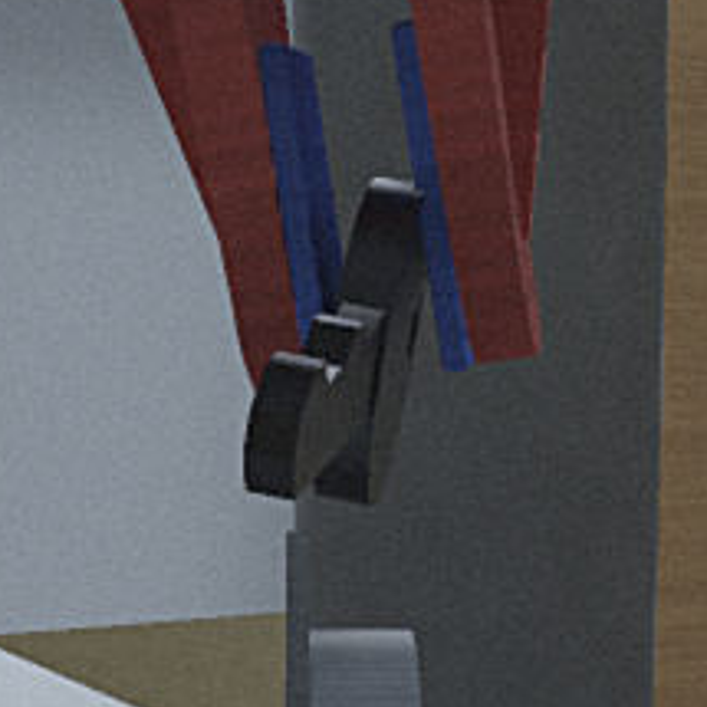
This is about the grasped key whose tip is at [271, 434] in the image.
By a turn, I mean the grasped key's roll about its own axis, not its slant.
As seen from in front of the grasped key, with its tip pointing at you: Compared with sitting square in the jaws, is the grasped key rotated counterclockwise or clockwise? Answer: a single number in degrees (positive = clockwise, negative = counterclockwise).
19

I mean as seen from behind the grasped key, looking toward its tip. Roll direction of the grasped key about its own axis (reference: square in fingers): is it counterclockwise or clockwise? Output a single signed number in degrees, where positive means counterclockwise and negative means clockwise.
19
